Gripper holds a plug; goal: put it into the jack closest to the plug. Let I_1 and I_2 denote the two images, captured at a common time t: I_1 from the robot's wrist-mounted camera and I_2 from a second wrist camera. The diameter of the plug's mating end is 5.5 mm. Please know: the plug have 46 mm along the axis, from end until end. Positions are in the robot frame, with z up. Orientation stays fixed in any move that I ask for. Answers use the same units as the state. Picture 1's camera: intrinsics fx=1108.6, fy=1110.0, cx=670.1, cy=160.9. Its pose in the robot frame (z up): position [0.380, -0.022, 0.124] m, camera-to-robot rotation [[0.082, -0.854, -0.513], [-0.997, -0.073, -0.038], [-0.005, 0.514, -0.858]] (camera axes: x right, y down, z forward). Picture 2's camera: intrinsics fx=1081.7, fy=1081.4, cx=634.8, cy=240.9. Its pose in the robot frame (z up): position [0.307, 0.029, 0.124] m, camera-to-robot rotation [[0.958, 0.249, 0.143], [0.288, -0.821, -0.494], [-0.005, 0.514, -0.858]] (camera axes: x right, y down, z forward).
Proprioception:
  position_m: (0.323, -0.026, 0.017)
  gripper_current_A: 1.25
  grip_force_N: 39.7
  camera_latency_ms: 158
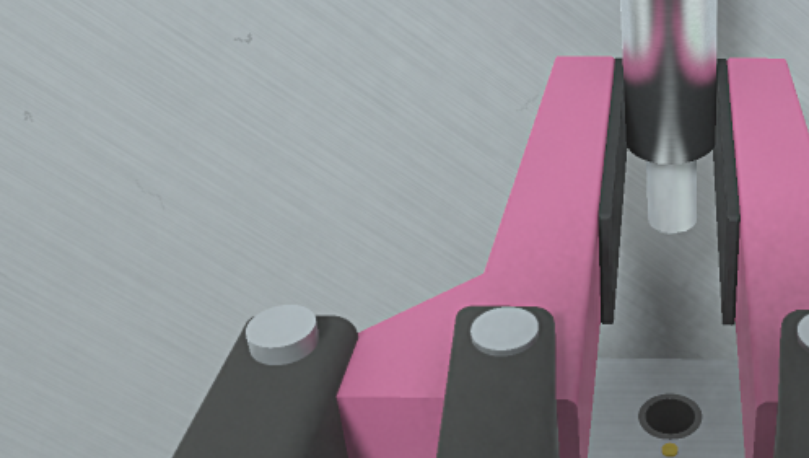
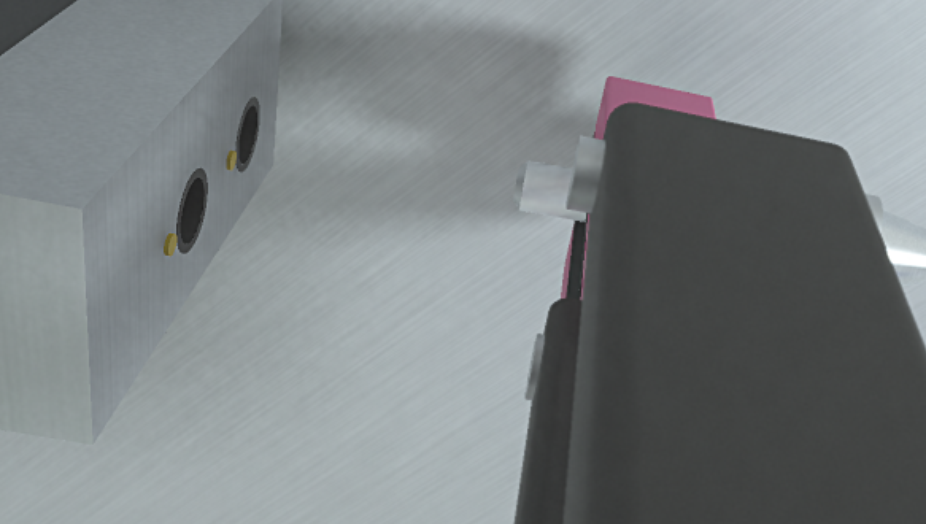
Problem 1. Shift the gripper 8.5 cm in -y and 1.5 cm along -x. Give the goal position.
(0.308, -0.111, 0.017)
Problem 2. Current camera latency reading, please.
158 ms
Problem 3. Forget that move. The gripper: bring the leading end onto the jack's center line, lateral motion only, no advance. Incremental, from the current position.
(0.000, 0.000, 0.001)
